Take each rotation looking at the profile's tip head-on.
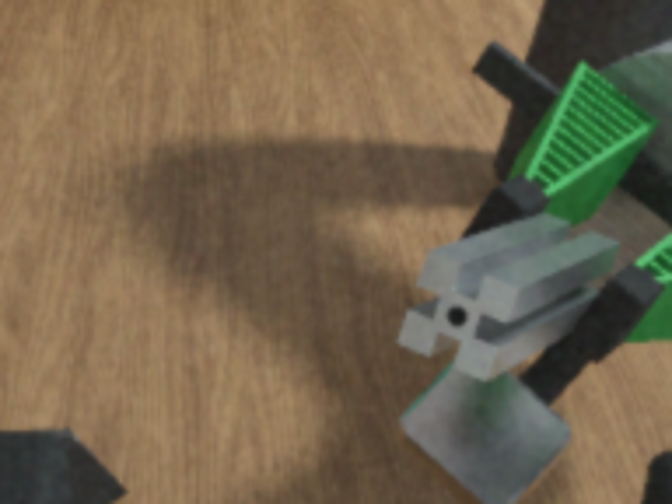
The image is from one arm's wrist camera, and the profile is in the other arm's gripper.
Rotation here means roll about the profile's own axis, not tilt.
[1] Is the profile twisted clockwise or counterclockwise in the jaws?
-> counterclockwise
